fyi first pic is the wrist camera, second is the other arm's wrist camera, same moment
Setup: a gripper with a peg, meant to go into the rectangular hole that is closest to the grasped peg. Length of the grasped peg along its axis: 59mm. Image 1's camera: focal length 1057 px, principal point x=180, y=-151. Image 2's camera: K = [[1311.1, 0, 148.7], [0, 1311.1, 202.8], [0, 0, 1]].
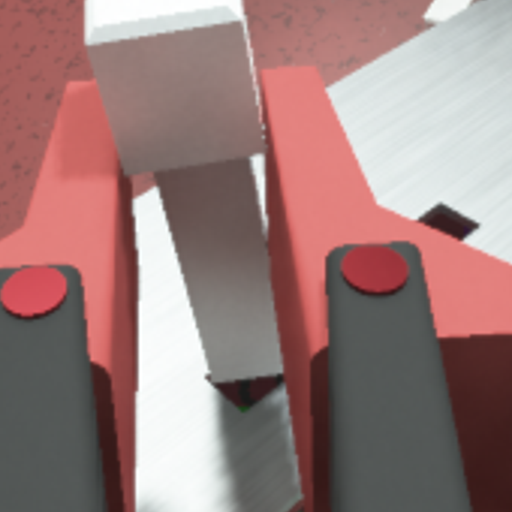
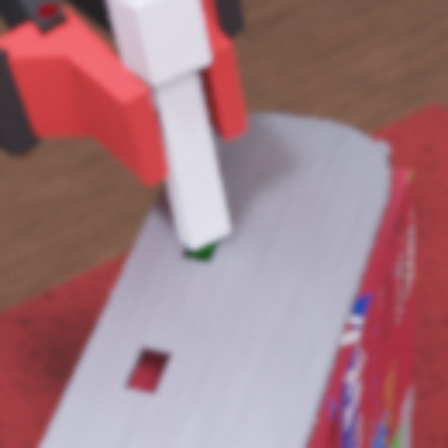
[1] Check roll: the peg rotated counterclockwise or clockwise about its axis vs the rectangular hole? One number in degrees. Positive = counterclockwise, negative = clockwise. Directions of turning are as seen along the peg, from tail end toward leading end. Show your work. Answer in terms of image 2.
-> Across its leading end, its midline runs from x=186, y=243 to x=223, y=225
Matched to the rectangular hole, that would run from x=196, y=247 to x=212, y=222
So it's rolled about 39° clockwise
Answer: -39

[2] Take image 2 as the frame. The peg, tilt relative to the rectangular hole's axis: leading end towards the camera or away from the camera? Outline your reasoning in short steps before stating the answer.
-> If it were straight, the peg would be seen about 41° from end-on
It's seen about 57° from end-on
Its tail end leans 57 - 41 = 16° away from the camera, so its leading end points towards the camera
Answer: Towards

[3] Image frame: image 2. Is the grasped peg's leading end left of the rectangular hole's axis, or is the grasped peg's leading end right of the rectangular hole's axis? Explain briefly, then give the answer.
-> Leading end at x=204, y=234, rectangular hole at x=203, y=242
Gap along the axis ≈ 2.2 mm
Pushed straight in, it lands at x=206, y=241
Its miss has a component of 3.2 px right
Scale that way ≈ 4.67 px/mm
Offset = 3.2 / 4.67 = 0.7 mm
Answer: Right
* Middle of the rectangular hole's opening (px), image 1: x=256, y=369
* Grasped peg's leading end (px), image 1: x=249, y=354
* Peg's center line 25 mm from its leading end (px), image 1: x=217, y=219
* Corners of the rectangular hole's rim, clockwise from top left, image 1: x=202, y=377, x=267, y=329, x=309, y=362, x=243, y=413
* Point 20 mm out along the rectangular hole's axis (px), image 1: x=247, y=228
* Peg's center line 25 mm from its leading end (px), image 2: x=182, y=134
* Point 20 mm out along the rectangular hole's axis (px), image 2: x=188, y=179
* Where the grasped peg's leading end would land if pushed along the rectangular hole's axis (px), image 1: x=250, y=368
